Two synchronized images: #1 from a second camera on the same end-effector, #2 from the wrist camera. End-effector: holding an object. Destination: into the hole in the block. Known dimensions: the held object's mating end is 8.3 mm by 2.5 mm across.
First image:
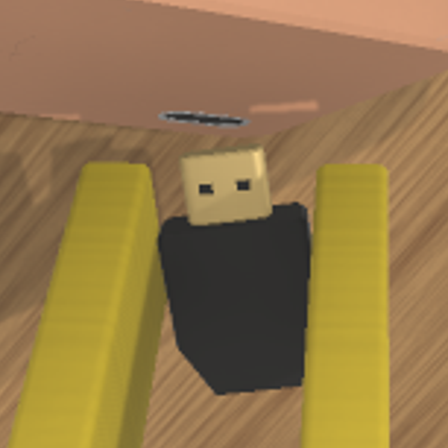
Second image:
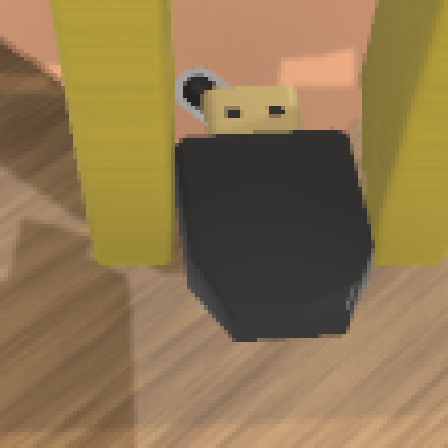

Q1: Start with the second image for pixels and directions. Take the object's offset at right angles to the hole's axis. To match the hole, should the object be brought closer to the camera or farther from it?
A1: Farther
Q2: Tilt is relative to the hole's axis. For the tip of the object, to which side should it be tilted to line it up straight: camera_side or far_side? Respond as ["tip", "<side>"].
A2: ["tip", "far_side"]
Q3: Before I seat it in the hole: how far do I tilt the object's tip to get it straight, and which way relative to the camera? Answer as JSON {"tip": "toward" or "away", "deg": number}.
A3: {"tip": "away", "deg": 29}
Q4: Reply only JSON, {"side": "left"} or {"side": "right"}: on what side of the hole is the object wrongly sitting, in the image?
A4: {"side": "right"}
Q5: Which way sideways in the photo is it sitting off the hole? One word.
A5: right
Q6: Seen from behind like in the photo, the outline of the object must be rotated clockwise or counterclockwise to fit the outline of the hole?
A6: clockwise
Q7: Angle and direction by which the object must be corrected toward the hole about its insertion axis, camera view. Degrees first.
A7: 37° clockwise
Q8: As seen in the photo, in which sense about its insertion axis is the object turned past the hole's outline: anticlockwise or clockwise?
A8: anticlockwise
